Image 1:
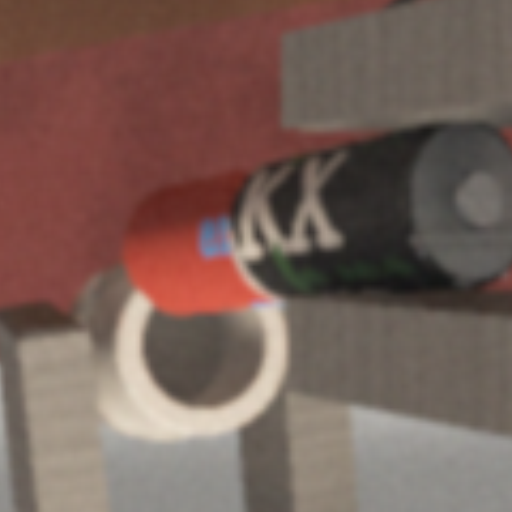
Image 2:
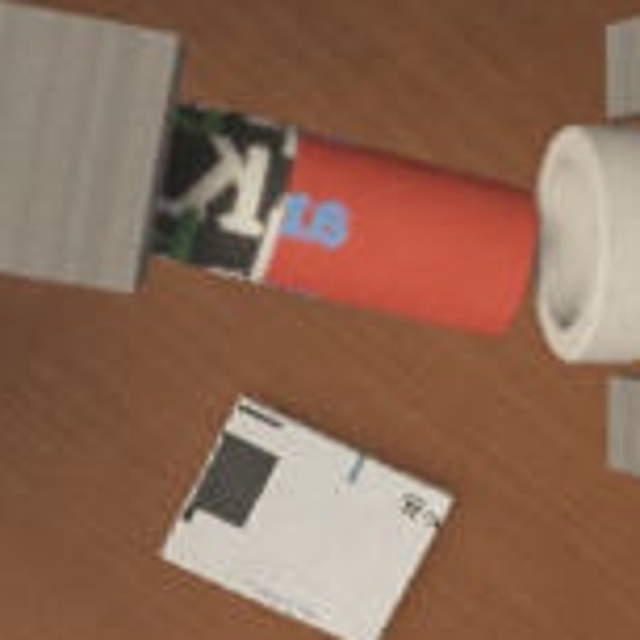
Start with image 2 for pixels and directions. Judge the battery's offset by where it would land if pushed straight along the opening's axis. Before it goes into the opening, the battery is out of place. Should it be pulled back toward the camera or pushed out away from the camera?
Pulled back
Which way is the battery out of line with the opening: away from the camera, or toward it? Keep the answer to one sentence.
It is out of line away from the camera.
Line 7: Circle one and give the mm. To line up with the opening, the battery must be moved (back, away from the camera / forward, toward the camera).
Forward, toward the camera, 11.0 mm
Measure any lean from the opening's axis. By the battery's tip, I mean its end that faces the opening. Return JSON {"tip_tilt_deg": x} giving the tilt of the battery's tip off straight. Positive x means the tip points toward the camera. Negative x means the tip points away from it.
{"tip_tilt_deg": -1.6}
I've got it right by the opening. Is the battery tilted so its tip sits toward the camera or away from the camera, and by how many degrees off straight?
Tip away from the camera, 1.6°
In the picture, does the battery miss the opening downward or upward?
It misses downward in the picture.
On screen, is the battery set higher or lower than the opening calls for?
lower
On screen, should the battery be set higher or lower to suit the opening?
higher
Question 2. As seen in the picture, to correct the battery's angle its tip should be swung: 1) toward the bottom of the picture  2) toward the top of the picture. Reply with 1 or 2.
2
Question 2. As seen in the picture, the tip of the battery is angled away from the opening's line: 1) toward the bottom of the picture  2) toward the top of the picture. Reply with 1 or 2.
1
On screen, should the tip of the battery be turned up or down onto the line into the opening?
up
